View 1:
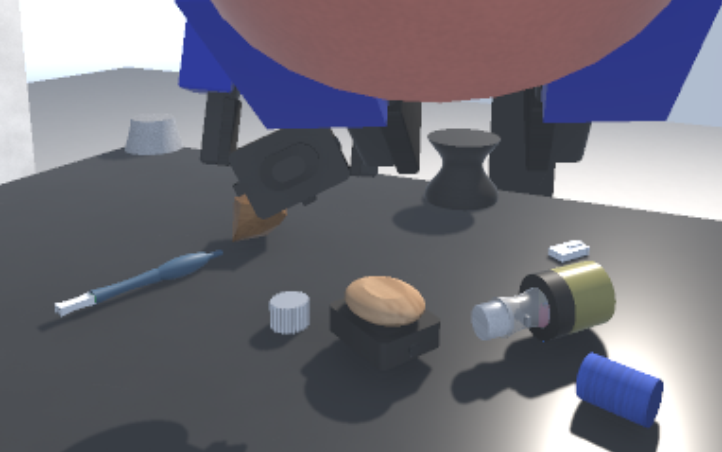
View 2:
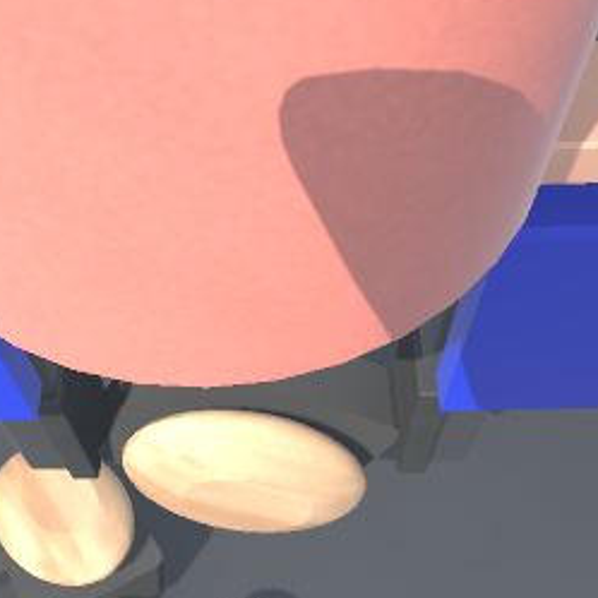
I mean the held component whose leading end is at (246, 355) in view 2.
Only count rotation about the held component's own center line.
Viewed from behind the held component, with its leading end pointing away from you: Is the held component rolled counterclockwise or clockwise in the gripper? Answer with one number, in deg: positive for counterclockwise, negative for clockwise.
-31

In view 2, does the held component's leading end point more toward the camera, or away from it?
away

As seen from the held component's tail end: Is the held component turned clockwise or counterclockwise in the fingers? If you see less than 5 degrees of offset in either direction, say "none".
clockwise
